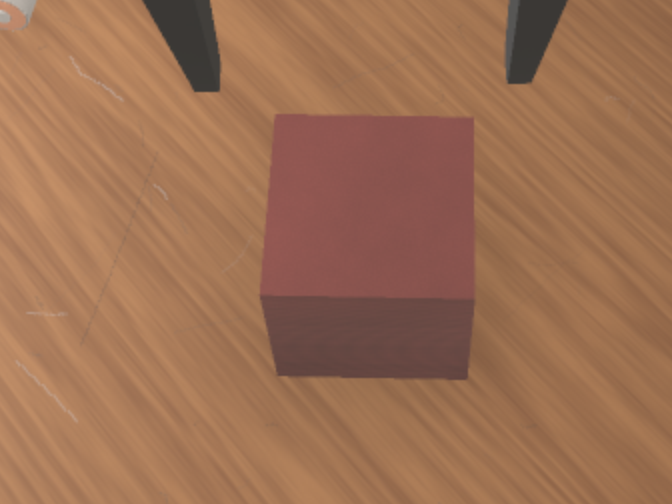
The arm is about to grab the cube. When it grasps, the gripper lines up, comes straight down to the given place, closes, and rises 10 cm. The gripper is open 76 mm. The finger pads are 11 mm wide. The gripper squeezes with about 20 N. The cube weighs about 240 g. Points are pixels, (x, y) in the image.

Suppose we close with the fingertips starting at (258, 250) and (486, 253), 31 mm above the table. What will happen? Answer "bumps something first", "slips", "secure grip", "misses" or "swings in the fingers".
secure grip
